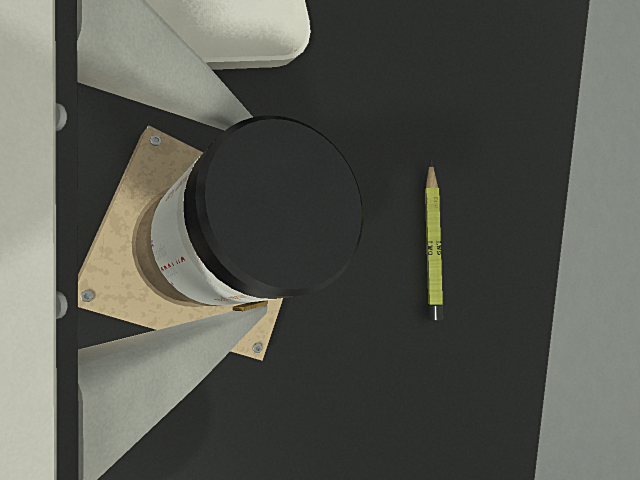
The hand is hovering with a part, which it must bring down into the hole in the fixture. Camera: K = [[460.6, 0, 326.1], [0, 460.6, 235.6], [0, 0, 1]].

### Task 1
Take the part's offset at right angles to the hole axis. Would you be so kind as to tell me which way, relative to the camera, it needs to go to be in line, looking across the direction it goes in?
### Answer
Away from the camera
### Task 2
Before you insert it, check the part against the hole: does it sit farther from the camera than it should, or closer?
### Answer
Closer
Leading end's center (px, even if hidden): (213, 241)
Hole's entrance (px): (198, 244)
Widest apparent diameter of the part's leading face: 120 px
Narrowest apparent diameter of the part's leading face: 114 px
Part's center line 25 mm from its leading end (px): (233, 231)
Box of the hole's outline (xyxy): [136, 187, 252, 302]
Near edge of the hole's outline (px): (137, 253)
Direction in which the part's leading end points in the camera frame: [-0.52, 0.17, 0.84]
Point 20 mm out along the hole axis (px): (210, 242)
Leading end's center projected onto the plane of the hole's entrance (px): (192, 244)
